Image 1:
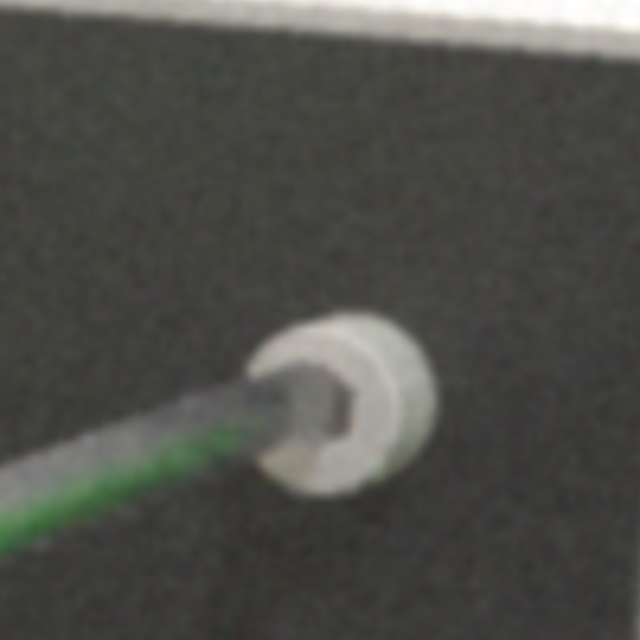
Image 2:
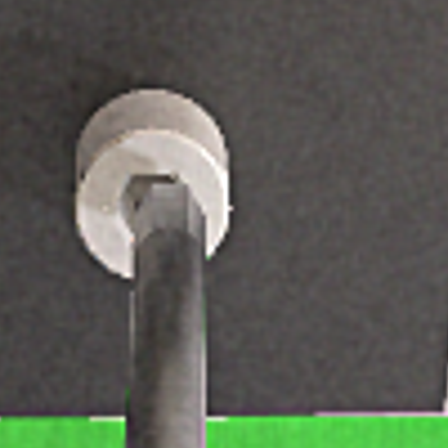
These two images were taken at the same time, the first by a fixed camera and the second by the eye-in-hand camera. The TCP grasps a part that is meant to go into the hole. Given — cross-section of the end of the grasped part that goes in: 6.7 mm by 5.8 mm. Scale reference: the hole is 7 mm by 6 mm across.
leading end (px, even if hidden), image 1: (304, 395)
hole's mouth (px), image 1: (318, 412)
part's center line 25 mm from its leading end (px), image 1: (186, 442)
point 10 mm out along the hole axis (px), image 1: (273, 428)
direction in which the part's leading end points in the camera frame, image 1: [0.46, -0.24, 0.86]
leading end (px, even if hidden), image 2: (169, 212)
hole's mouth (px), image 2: (151, 209)
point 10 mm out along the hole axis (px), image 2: (152, 259)
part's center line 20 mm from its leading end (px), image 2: (167, 318)
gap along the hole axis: 2.0 mm
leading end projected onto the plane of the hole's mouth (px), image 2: (169, 203)
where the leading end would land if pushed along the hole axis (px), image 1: (313, 392)
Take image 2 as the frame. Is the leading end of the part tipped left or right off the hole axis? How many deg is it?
1 deg right
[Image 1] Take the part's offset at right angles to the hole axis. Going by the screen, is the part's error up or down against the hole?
The error is up on the screen.
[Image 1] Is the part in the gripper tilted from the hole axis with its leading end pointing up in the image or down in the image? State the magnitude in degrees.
1 deg up
